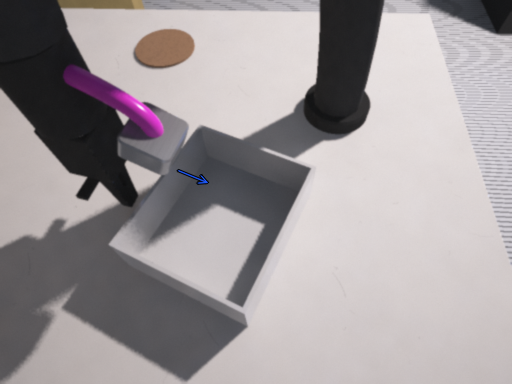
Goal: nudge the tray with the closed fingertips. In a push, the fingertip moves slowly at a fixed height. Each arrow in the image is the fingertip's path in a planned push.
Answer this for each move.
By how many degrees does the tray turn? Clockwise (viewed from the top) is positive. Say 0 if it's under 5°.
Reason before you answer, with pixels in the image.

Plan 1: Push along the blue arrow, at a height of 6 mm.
Center of mass: (222, 220)
Path: (178, 170) to (206, 182)
Looking along the push, its line passes 43 mm left of the center of mass.
Pushing on the left turns it clockwise.
Answer: 9
